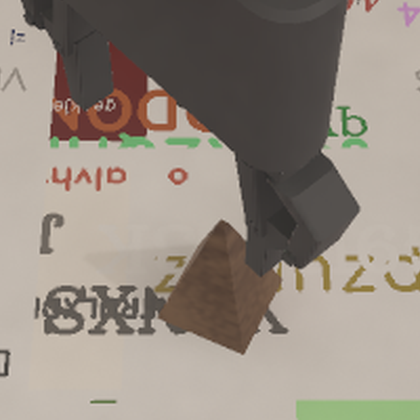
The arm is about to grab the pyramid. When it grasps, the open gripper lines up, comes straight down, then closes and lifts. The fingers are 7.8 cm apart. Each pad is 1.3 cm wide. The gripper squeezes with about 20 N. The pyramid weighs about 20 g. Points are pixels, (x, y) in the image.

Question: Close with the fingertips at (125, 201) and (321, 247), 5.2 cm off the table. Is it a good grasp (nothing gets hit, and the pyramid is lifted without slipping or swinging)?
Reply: Yes.
